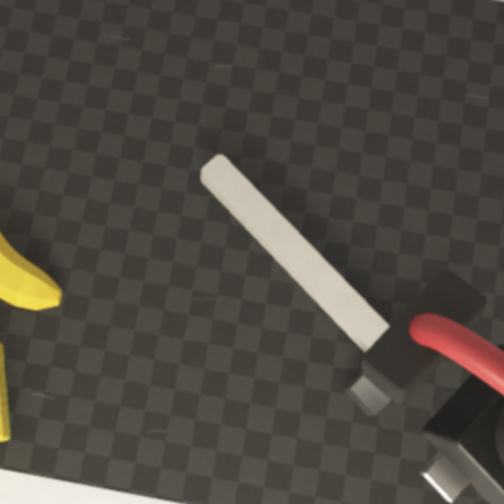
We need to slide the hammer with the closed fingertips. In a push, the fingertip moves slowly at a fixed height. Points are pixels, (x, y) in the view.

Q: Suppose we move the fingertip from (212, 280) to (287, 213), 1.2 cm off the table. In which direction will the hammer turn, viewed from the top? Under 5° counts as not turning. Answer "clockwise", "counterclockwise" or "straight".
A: clockwise
